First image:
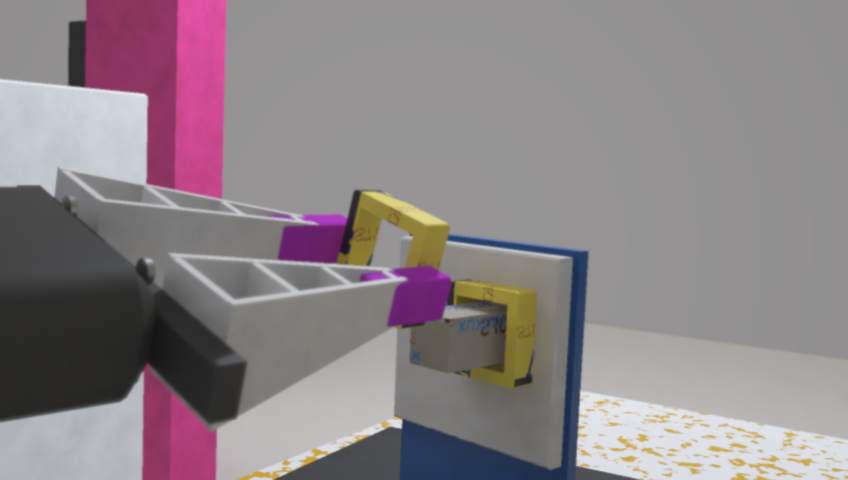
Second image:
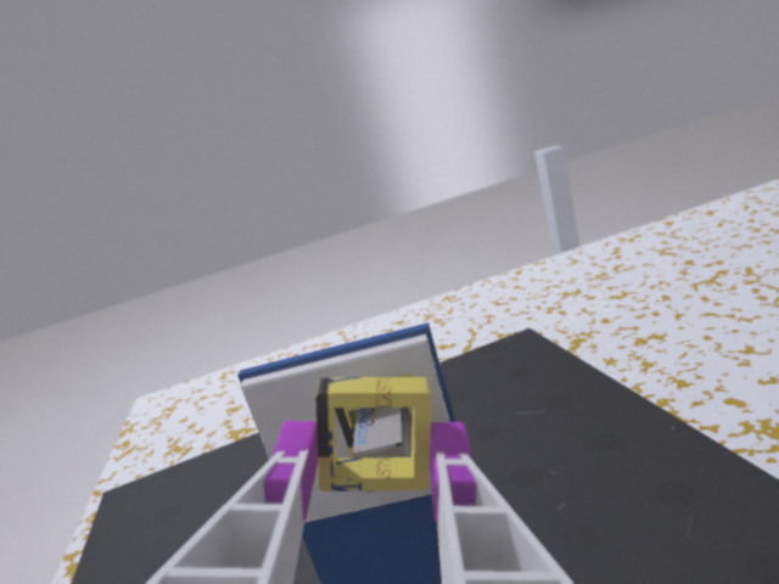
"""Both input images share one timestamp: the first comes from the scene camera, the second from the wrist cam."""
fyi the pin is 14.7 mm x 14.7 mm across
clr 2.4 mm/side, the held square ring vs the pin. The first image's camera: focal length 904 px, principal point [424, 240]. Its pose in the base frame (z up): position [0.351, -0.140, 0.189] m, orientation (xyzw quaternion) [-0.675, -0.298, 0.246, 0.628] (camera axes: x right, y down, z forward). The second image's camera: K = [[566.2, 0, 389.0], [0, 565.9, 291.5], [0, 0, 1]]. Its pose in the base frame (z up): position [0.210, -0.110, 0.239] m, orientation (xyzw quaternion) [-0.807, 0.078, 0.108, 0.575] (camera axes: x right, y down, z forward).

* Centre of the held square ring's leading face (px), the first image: [400, 256]
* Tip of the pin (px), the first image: [429, 341]
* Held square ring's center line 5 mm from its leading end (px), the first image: [386, 257]
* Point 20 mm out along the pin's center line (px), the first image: [373, 350]
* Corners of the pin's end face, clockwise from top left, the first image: [411, 310], [449, 318], [447, 373], [409, 362]
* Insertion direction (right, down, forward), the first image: [0.71, -0.03, 0.70]
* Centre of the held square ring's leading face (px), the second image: [373, 424]
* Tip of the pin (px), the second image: [383, 468]
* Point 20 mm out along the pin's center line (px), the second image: [383, 515]
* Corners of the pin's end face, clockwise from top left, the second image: [352, 453], [401, 441], [414, 482], [366, 493]
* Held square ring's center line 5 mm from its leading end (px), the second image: [373, 435]
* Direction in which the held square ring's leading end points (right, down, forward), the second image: [-0.02, -0.31, 0.95]
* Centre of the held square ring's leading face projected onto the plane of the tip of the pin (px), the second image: [375, 394]
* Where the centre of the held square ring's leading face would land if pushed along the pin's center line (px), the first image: [444, 253]
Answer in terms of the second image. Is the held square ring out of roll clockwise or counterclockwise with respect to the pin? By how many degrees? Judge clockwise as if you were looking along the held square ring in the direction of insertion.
Clockwise, 15.6°
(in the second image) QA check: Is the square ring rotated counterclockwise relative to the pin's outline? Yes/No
No
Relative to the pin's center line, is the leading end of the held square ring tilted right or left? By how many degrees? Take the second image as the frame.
Left, 1.3°
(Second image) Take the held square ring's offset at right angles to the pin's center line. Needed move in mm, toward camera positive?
-24.5 mm
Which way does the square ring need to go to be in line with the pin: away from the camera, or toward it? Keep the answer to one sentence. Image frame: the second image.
It needs to go away from the camera.
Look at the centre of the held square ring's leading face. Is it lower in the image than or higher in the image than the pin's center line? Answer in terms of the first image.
Higher
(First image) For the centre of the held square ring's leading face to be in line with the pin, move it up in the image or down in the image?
Down
